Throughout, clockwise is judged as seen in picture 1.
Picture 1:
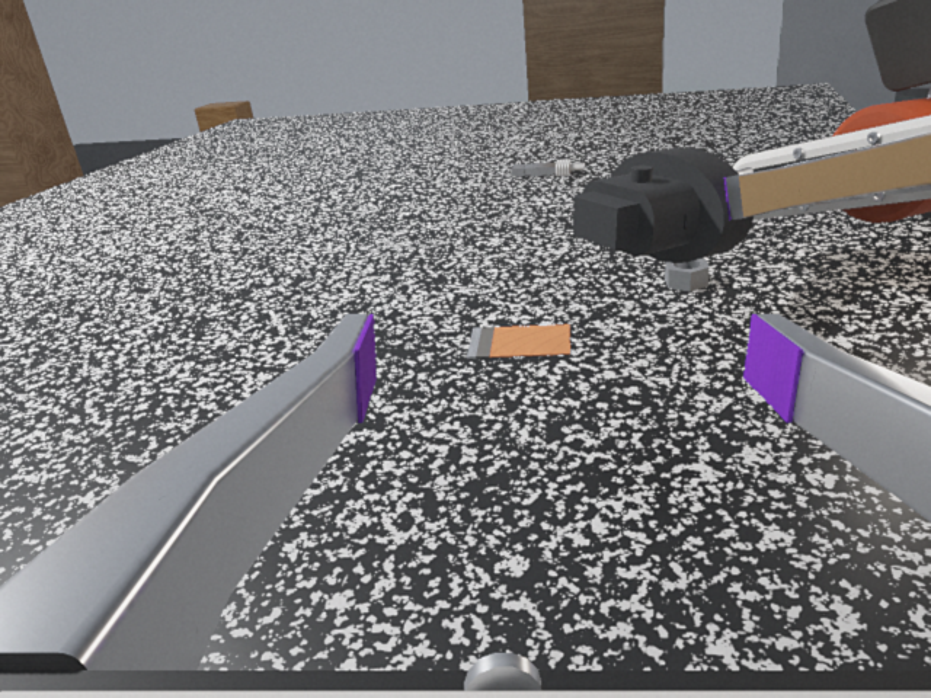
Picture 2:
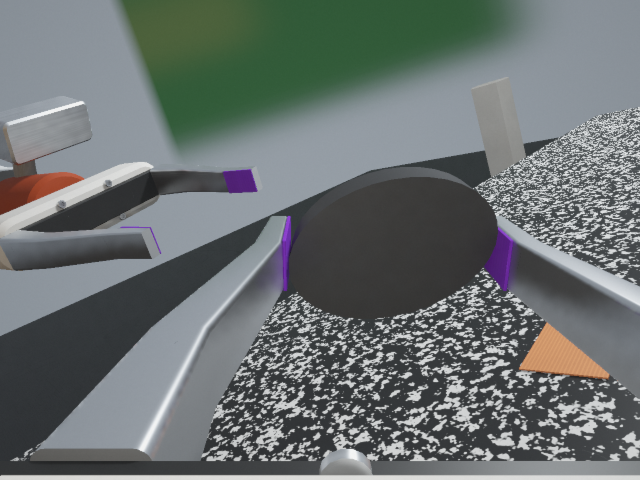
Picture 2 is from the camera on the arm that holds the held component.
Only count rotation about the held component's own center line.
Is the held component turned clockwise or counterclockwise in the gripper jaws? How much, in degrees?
clockwise, 18°
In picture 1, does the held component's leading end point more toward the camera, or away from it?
toward
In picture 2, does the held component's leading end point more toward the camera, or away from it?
away
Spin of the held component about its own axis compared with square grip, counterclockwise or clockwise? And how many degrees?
clockwise, 18°
